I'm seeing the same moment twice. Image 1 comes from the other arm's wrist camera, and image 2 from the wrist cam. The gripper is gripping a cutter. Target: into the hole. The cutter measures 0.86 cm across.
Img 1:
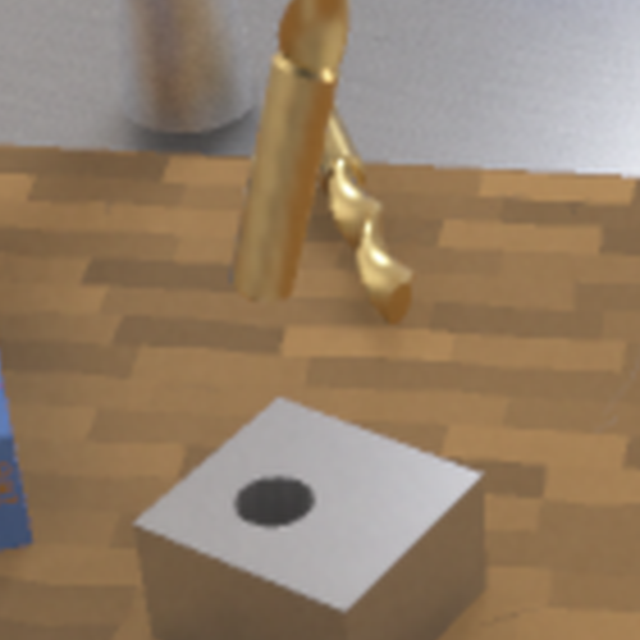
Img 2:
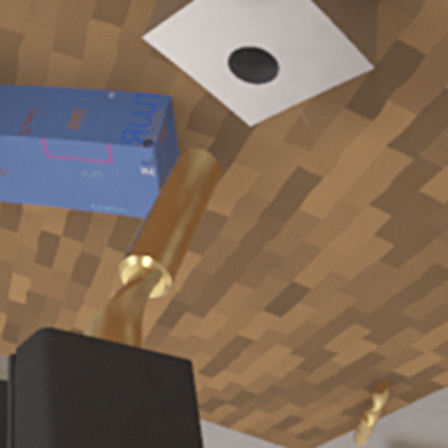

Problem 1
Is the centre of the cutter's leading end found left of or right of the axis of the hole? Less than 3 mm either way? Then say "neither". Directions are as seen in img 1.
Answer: neither
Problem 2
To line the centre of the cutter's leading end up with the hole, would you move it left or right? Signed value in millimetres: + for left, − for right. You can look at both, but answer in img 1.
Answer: 1
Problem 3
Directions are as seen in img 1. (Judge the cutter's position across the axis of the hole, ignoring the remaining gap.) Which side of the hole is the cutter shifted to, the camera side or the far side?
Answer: The far side, 5 mm.
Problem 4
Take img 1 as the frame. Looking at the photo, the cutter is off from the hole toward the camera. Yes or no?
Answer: No
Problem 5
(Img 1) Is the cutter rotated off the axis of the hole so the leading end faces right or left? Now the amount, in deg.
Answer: left, 16°
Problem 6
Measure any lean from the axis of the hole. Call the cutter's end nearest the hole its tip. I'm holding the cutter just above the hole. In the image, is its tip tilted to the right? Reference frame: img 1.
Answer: No
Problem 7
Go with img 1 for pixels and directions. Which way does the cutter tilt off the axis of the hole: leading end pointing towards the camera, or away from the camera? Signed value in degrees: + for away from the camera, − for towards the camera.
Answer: -5
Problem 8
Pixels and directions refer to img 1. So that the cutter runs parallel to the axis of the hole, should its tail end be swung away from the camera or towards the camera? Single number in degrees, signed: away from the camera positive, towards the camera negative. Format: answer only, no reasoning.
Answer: -5
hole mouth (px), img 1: (274,501)
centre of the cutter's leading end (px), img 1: (259,289)
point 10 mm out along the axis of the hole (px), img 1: (268,444)
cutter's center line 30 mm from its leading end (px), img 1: (303,79)
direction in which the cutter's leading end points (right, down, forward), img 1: [-0.27, 0.80, 0.53]
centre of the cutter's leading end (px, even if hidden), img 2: (199,165)
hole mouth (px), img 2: (253,65)
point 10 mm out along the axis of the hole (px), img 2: (246,97)
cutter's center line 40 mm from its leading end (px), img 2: (127,313)
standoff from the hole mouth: 31 mm
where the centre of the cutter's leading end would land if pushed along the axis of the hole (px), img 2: (229,56)
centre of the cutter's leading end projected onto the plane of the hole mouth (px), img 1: (280,476)
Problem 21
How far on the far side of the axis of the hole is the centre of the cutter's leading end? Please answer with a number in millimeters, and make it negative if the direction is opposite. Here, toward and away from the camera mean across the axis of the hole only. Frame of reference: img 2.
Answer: -1
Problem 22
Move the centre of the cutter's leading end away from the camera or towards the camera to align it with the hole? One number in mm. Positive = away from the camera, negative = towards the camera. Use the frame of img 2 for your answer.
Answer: 1
